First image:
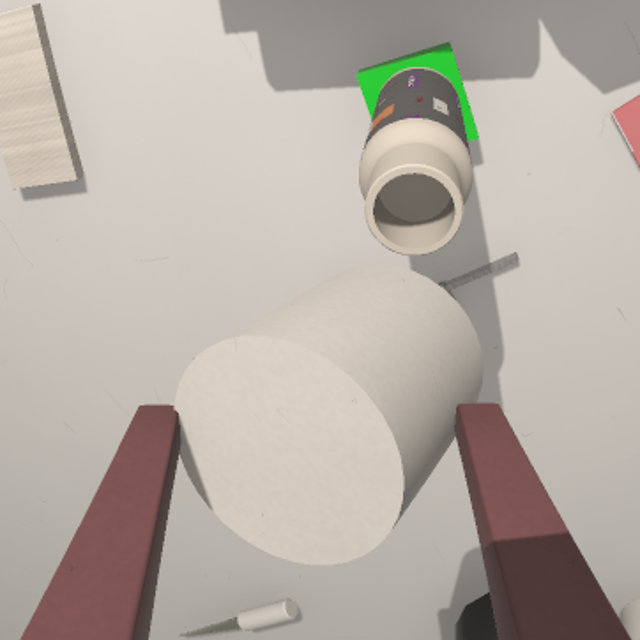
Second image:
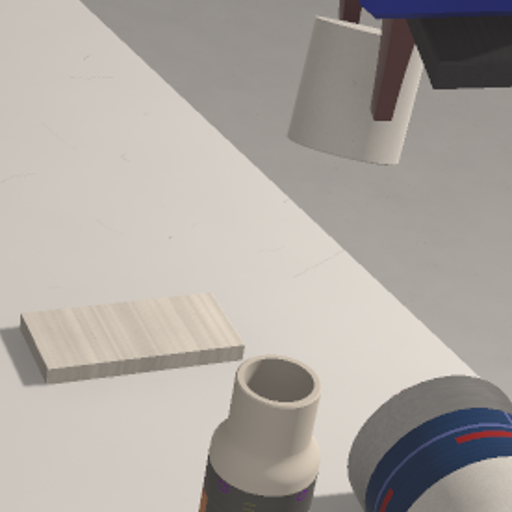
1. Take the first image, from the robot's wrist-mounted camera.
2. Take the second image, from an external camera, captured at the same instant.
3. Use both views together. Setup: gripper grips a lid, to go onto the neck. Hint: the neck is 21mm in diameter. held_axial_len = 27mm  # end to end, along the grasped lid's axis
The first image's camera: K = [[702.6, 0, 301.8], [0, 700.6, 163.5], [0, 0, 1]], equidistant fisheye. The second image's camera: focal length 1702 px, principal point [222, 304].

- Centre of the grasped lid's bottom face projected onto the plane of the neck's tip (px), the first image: [404, 188]
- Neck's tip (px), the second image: [278, 380]
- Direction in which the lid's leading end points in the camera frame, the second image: [-0.23, 0.95, 0.22]
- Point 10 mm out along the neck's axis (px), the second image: [285, 346]
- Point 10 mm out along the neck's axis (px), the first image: [413, 231]
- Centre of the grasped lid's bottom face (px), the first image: [387, 359]
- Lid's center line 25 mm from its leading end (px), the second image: [369, 39]

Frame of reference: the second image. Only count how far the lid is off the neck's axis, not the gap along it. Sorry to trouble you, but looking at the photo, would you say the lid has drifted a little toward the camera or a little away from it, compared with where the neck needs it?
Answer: away
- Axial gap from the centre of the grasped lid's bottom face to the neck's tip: 62 mm
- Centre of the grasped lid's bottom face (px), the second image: [342, 150]
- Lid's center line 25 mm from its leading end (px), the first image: [289, 449]

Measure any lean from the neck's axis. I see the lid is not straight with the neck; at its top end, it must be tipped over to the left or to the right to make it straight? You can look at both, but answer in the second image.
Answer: It must be tipped to the left.

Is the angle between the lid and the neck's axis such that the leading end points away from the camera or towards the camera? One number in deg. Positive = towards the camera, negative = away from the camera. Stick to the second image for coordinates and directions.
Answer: +22

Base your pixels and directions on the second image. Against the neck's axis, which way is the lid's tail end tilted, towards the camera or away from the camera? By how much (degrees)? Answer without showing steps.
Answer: Away, 22 degrees

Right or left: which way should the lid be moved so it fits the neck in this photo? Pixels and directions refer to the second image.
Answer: left

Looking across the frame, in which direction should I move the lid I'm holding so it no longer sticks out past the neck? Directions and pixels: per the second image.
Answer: To the left.
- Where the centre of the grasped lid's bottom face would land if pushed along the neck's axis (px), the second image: [297, 374]
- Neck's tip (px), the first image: [414, 211]

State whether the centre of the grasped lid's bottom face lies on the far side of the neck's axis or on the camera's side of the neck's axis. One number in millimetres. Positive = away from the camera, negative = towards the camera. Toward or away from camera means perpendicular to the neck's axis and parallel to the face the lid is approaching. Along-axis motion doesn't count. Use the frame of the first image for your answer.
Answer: -5

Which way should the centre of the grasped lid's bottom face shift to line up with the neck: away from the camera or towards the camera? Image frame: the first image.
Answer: Away
